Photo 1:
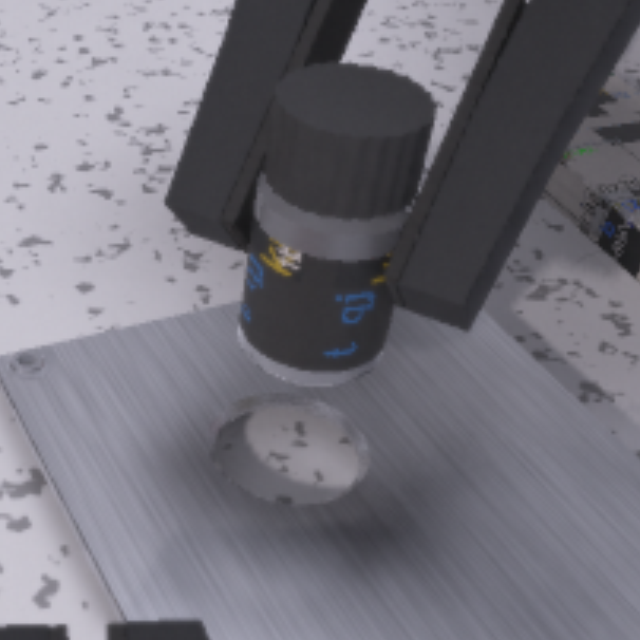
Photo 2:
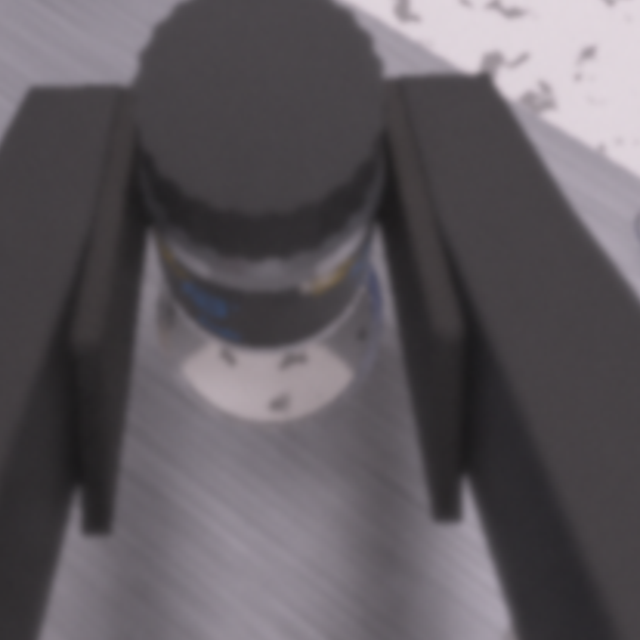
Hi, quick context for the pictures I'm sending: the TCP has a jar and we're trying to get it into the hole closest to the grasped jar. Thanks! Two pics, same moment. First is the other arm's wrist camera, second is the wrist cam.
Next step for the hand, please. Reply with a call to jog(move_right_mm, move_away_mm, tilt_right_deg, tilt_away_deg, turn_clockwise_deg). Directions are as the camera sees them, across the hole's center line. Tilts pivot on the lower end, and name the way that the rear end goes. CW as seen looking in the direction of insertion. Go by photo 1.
jog(-0.4, 0.2, 0, 0, 0)
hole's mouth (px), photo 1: (287, 446)
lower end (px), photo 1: (308, 348)
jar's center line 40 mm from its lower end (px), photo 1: (352, 112)
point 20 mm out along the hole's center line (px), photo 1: (305, 353)
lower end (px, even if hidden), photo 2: (265, 252)
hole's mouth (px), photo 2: (270, 309)
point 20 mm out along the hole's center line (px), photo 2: (268, 256)
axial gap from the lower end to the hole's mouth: 21.1 mm
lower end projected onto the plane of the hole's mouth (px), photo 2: (266, 308)
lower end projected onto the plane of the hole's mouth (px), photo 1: (289, 447)
